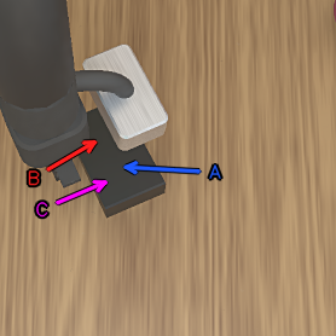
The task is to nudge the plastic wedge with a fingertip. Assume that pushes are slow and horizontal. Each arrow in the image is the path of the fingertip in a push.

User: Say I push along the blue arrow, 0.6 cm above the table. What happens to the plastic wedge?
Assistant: It slides along with almost no turn.
